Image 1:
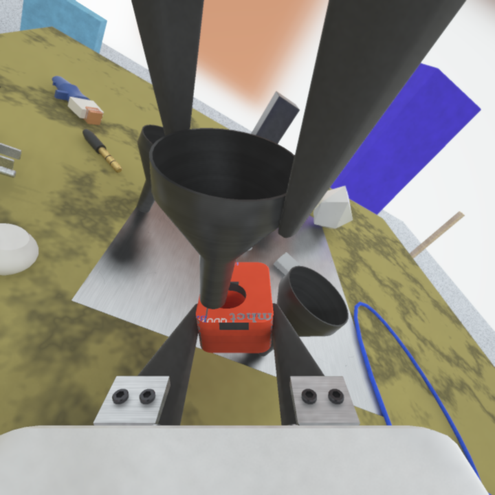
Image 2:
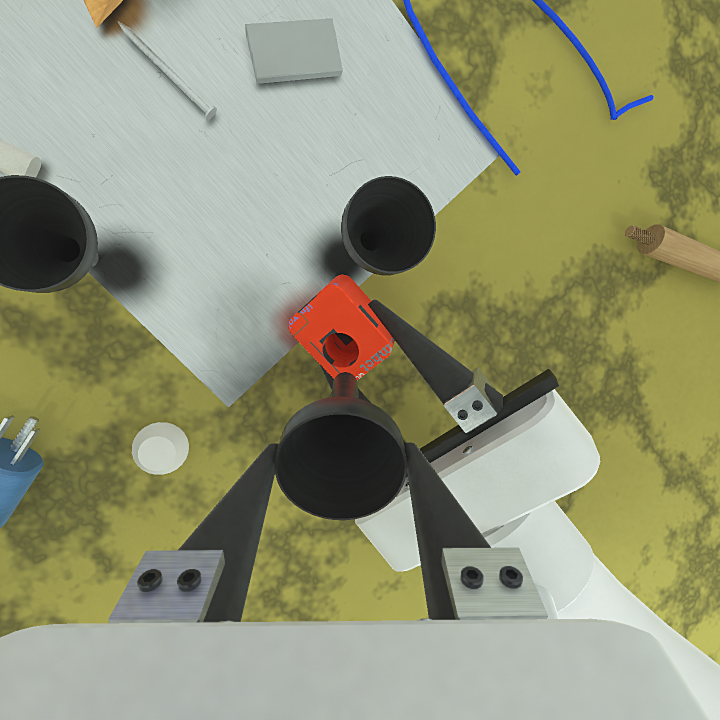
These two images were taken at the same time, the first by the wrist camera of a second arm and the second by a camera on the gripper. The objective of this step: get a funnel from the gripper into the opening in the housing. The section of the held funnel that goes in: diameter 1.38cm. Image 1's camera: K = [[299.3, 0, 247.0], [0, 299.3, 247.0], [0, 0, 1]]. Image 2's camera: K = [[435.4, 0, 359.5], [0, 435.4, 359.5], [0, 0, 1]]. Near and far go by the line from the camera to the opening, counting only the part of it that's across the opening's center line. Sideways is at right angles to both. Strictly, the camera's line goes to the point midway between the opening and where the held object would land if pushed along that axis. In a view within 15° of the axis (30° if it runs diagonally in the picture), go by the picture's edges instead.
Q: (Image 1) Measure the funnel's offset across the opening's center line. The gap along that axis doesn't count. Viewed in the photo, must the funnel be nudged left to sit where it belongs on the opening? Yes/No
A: No
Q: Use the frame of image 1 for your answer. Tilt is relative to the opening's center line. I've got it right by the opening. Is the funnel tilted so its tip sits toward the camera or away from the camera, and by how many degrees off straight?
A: Tip away from the camera, 8.9°
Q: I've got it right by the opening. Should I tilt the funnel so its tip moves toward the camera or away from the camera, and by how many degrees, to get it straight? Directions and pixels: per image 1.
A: Tip toward the camera, 8.9°
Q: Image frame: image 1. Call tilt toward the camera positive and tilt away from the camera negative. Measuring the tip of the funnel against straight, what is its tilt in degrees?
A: -8.9°
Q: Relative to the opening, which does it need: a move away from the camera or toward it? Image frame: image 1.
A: away
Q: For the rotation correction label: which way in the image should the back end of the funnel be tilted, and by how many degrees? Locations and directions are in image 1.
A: Left, 7.8°
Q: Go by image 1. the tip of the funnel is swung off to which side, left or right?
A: left
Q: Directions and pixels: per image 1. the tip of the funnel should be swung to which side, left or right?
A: right
